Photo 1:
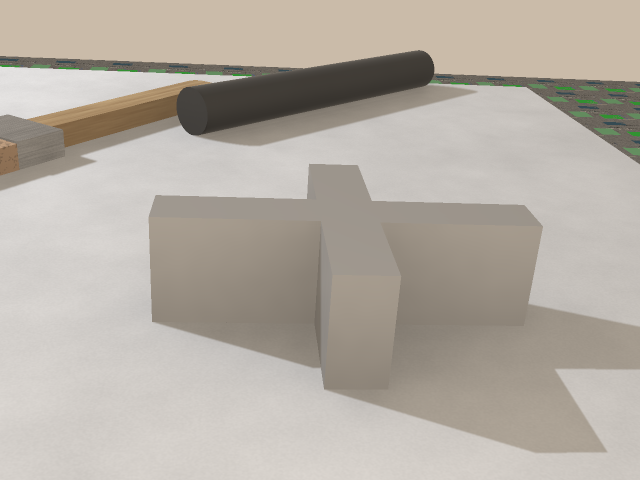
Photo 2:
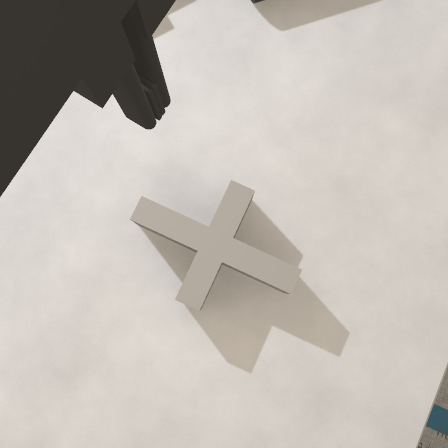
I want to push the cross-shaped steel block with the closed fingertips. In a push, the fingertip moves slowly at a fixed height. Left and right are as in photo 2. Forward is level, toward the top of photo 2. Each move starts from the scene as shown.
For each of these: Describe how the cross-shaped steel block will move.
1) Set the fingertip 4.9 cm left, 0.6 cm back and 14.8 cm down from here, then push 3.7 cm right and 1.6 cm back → It slides along with almost no turn.
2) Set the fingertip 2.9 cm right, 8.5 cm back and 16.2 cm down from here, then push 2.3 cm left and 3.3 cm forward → It slides, and turns clockwise by about 25° (seen from above).
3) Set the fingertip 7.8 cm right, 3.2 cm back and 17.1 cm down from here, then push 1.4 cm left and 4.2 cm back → It slides, and turns clockwise by about 25° (seen from above).
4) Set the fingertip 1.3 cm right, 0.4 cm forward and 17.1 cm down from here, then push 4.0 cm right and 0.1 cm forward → It slides, and turns clockwise by about 20° (seen from above).
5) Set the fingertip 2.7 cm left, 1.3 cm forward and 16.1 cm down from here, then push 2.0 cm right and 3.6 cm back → It slides, and turns counterclockwise by about 15° (seen from above).
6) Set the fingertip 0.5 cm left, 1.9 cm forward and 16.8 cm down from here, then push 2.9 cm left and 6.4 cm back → It slides, and turns counterclockwise by about 35° (seen from above).
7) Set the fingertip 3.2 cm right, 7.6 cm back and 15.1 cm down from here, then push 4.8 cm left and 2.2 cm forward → It slides, and turns clockwise by about 40° (seen from above).
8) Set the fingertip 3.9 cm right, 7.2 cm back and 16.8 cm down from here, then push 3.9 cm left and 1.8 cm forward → It slides, and turns clockwise by about 30° (seen from above).
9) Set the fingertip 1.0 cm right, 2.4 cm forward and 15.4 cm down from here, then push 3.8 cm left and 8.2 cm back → It slides, and turns counterclockwise by about 45° (seen from above).
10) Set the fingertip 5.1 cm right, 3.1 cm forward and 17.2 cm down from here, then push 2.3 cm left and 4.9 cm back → It slides along with almost no turn.
